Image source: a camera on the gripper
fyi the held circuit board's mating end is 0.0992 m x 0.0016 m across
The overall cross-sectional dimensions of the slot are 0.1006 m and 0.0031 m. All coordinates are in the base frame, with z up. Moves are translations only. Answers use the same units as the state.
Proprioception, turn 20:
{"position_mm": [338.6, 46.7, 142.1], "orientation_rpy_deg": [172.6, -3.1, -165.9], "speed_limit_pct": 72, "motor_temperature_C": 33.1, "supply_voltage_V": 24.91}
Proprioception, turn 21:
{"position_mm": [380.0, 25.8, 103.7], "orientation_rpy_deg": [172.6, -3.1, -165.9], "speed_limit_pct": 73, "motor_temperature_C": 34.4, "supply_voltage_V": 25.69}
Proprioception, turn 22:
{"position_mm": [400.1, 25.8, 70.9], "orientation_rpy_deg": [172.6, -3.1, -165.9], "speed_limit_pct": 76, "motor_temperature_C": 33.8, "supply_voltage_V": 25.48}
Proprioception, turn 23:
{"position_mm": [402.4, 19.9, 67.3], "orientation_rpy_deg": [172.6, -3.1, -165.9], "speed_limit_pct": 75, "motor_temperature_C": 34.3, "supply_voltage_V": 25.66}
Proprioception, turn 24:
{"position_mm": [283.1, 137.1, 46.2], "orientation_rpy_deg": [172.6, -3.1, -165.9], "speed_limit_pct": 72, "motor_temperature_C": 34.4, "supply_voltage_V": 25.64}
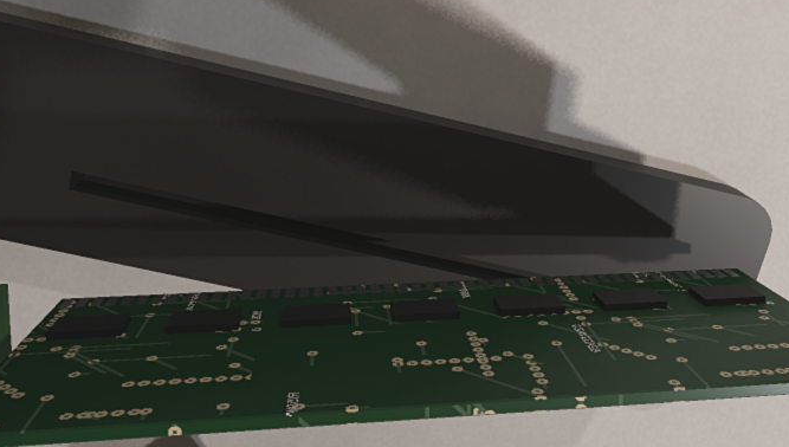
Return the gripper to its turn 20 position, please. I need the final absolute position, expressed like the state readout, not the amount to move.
[338.6, 46.7, 142.1]
